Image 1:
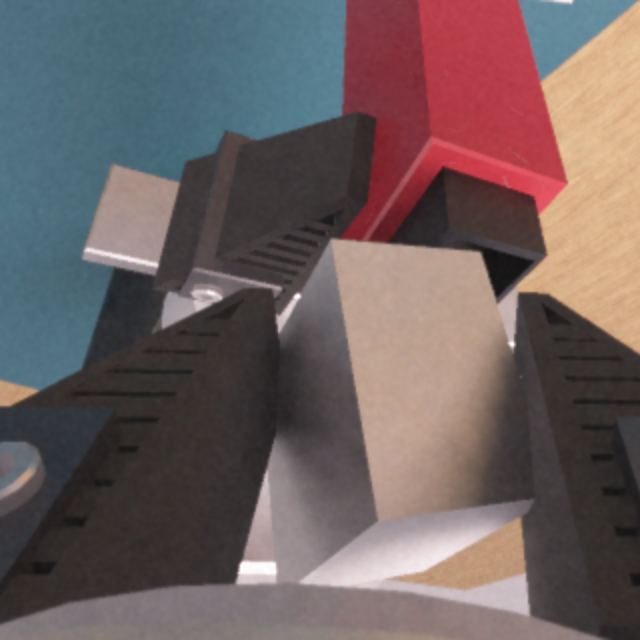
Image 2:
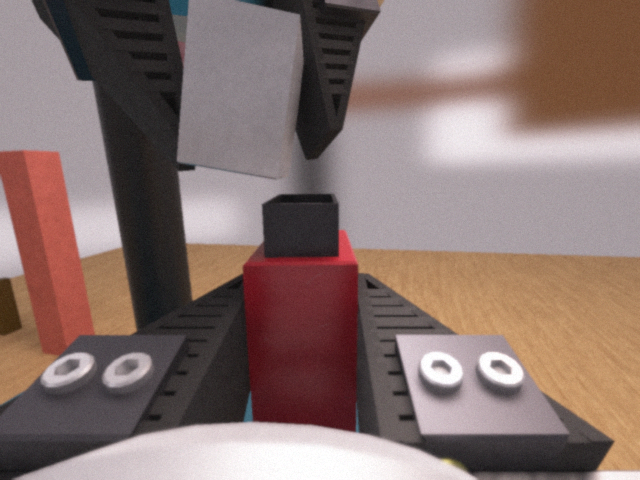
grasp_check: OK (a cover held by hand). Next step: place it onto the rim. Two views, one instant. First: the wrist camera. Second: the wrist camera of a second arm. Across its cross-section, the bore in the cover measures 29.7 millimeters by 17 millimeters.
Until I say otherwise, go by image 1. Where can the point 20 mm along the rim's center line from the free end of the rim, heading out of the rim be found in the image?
[462, 421]

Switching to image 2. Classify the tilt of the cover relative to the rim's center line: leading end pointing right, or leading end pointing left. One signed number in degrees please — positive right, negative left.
-10

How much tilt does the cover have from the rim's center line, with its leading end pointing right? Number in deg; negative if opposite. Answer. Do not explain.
-10

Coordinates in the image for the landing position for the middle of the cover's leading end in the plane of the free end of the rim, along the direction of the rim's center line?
[245, 198]

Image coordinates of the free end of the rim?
[304, 197]

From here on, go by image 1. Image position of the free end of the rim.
[450, 296]

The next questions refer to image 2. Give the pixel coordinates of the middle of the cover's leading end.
[244, 170]

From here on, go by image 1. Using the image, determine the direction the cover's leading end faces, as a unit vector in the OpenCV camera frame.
[-0.23, -0.81, 0.55]

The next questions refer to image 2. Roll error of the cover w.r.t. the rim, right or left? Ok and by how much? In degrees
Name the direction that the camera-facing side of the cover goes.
right, 2 degrees

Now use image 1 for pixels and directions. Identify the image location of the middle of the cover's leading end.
[361, 313]

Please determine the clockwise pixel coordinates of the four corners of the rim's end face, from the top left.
[449, 227], [547, 255], [451, 349], [364, 332]

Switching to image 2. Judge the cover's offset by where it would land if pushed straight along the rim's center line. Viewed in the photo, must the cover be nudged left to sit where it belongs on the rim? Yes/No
No

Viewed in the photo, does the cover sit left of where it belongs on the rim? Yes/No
Yes

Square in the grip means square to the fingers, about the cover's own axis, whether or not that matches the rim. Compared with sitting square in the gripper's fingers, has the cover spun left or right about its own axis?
left

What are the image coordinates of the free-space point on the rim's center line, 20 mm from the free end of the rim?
[302, 114]

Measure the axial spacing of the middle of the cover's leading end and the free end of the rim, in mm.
7 mm

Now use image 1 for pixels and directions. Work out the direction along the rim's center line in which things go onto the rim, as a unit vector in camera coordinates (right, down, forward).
[-0.07, -0.78, 0.63]

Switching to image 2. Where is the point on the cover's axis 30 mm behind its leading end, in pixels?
[259, 39]

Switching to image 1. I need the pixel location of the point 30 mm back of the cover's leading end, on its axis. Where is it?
[405, 548]

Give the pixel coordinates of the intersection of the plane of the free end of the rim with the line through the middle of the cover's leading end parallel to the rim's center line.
[361, 272]
